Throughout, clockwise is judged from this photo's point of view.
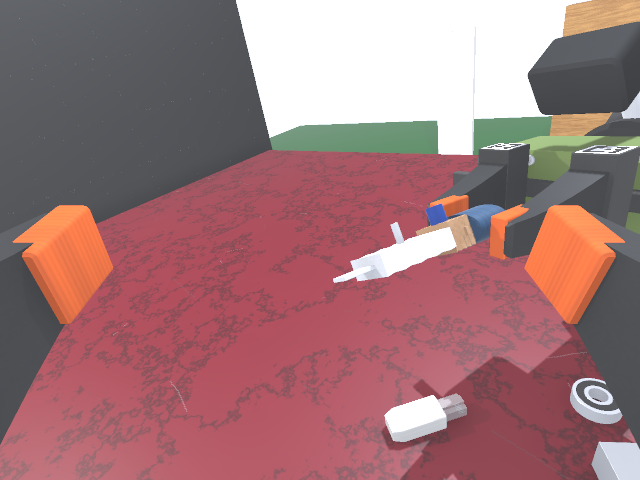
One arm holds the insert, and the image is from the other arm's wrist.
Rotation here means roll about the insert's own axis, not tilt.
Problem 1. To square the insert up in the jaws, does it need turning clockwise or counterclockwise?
clockwise
